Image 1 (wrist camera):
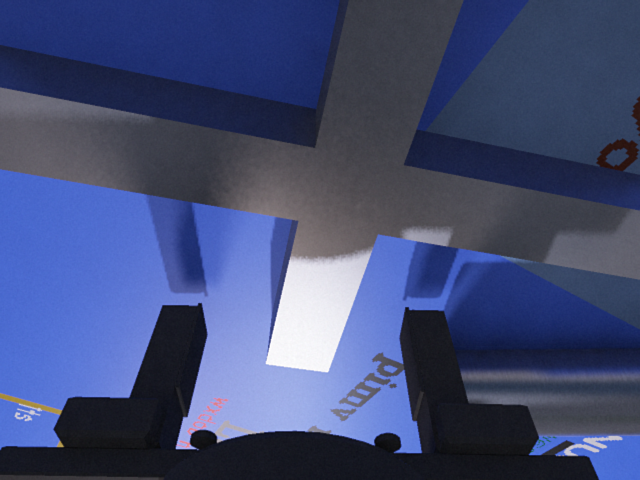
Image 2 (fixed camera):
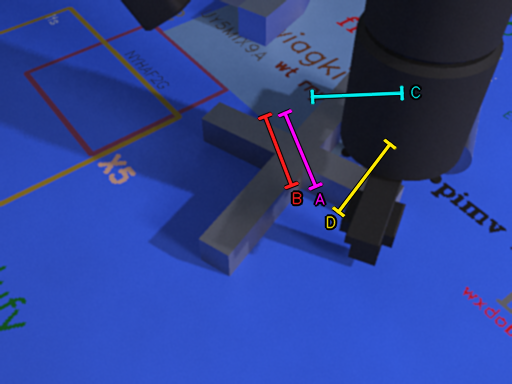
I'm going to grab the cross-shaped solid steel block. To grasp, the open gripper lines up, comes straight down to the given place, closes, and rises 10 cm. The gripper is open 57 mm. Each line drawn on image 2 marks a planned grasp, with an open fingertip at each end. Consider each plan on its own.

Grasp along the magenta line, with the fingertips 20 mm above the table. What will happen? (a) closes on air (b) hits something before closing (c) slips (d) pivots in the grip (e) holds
a

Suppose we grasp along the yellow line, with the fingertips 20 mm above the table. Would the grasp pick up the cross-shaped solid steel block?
No.
